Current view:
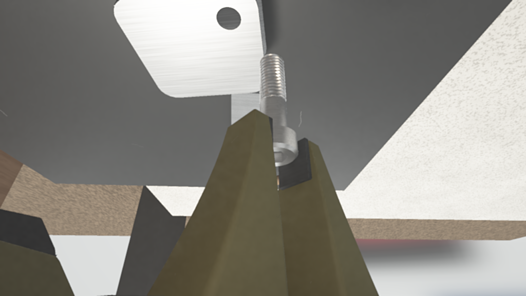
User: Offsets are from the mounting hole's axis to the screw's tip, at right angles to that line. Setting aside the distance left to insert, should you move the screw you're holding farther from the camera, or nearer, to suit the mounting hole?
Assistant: Nearer

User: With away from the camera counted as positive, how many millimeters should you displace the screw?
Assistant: -7.5 mm

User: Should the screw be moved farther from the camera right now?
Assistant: No

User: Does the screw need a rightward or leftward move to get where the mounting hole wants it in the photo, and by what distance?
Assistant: Leftward, 22.1 mm

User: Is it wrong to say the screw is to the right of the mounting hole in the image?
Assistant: No

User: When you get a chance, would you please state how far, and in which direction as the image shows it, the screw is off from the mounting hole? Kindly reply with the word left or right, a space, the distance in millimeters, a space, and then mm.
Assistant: right 22.1 mm
